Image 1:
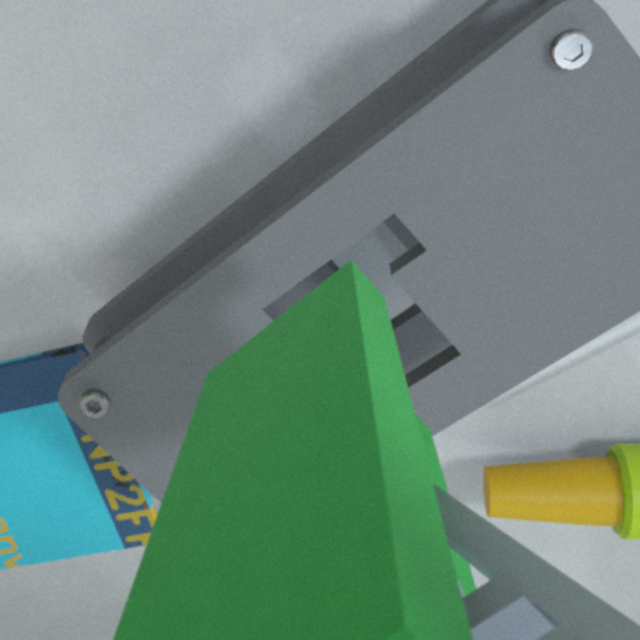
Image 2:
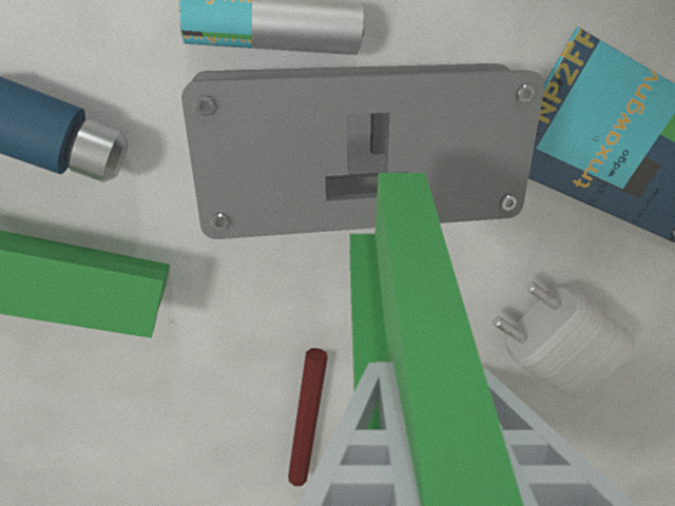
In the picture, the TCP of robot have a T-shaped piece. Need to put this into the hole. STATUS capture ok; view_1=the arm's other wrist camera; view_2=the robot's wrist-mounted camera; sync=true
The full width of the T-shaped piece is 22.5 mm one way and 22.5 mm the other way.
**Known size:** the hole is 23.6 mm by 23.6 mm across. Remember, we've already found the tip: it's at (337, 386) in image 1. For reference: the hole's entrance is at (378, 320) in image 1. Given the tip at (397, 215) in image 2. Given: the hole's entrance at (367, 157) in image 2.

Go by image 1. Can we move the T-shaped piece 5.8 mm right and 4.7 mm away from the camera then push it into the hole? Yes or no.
No. Swing the T-shaped piece's tail end 14° away from the camera, pivoting on its tip. Then make that move, and push it straight in.
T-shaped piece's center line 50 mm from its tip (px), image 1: (348, 600)
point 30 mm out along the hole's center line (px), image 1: (391, 442)
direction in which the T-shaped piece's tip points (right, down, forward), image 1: [0.16, -0.23, 0.96]
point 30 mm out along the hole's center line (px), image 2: (396, 194)
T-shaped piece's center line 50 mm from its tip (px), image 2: (430, 394)
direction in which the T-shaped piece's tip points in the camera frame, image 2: [0.00, -0.61, 0.79]
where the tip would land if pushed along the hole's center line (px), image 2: (374, 182)
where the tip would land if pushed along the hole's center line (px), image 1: (335, 293)
